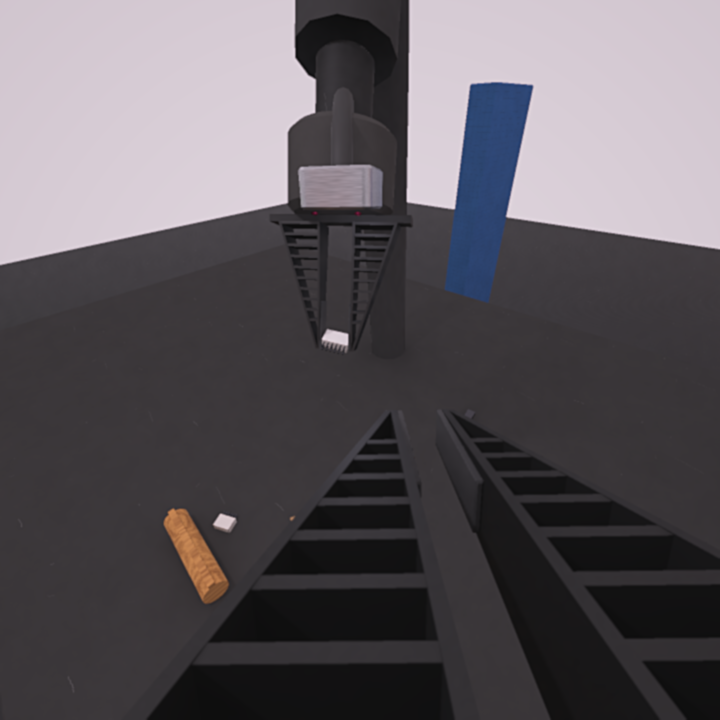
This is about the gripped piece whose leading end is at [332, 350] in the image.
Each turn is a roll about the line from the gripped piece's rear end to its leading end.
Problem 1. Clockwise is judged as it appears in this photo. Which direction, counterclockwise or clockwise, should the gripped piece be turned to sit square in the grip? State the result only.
Counterclockwise
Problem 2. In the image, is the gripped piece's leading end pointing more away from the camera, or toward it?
Toward
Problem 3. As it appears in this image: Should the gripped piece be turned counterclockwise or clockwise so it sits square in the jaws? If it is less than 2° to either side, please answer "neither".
Counterclockwise
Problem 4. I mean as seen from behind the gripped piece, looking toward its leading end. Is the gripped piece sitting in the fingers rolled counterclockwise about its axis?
Yes
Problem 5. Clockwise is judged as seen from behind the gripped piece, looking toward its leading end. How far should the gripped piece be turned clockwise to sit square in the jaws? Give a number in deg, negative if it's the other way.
10
